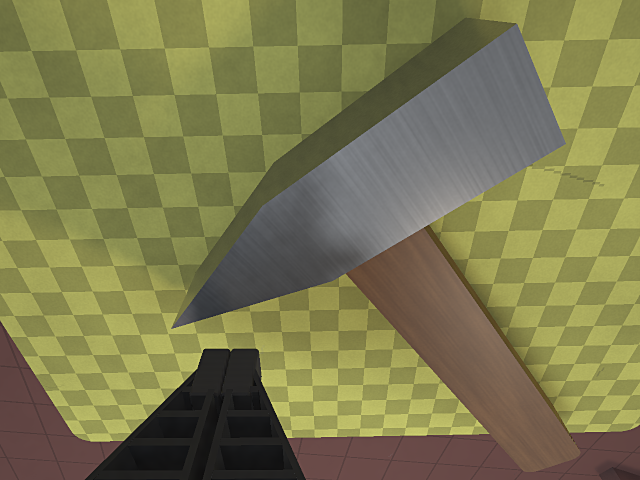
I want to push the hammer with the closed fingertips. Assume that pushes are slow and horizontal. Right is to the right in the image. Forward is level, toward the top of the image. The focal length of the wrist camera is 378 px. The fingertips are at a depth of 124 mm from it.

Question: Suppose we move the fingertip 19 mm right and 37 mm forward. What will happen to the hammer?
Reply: It slides, and turns clockwise by about 15° (seen from above).

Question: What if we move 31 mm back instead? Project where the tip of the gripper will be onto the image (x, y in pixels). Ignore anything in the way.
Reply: [243, 418]

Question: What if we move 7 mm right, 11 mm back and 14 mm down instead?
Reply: [262, 352]

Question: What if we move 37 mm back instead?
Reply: [245, 427]

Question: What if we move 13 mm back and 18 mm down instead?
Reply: [246, 347]

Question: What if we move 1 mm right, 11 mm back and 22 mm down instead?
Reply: [250, 336]
